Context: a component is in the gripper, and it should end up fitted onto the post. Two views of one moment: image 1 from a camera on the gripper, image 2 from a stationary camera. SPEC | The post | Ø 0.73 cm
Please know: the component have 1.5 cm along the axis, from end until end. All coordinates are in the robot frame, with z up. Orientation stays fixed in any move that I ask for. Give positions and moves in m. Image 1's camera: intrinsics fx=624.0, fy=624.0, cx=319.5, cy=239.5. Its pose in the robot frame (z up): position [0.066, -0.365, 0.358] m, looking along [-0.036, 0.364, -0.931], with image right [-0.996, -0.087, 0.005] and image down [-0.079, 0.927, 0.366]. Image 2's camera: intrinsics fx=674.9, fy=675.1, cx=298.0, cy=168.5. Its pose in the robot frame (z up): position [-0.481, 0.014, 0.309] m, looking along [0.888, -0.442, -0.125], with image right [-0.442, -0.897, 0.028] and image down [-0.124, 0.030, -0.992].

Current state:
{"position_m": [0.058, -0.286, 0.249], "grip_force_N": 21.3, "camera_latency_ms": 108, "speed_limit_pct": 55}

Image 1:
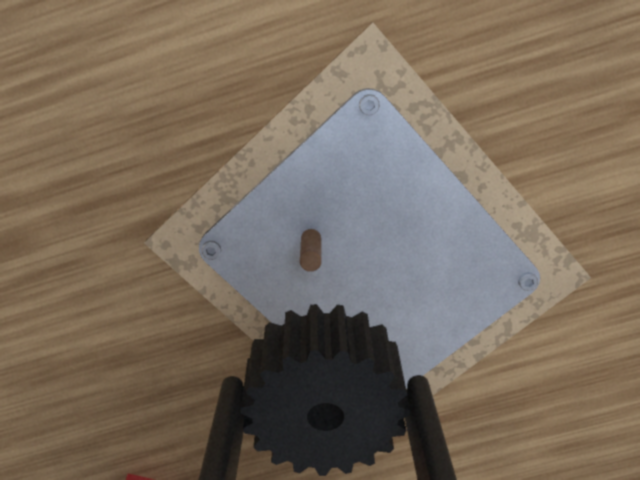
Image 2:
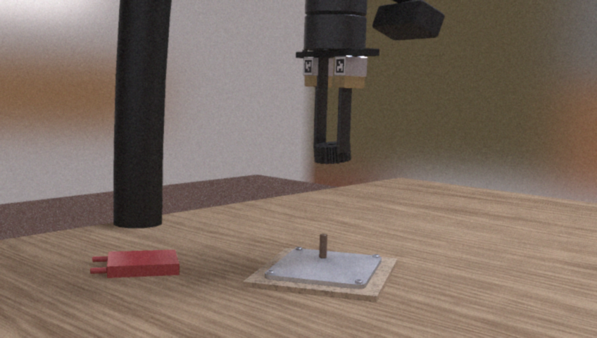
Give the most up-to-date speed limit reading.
55%

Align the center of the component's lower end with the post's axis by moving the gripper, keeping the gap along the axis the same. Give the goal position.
[0.061, -0.281, 0.249]

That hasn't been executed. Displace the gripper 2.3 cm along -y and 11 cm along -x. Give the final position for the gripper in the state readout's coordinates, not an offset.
[-0.052, -0.309, 0.249]
